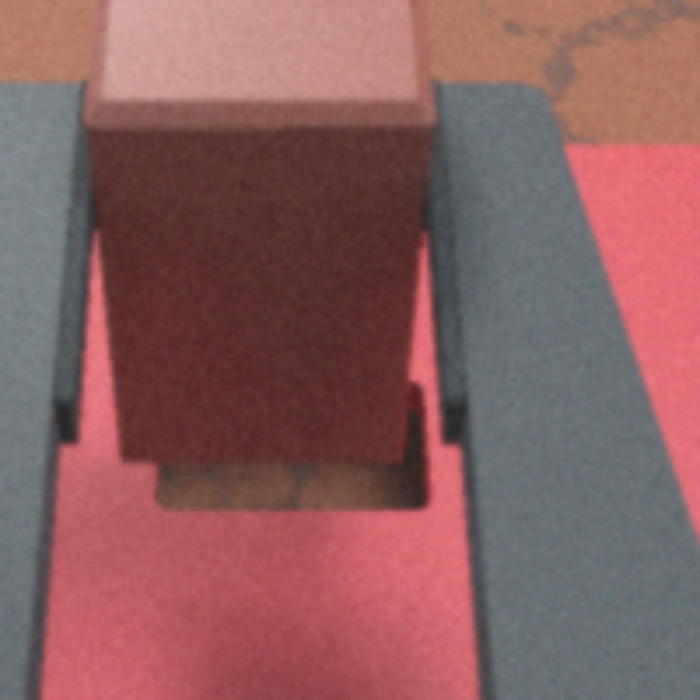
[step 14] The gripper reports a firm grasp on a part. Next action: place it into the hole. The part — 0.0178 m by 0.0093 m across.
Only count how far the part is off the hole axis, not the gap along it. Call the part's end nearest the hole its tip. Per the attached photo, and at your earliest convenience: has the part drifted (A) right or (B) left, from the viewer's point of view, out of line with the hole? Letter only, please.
B

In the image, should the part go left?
No

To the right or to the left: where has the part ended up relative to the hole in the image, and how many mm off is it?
To the left, 2 mm

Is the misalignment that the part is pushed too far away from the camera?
No

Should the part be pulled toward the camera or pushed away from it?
pushed
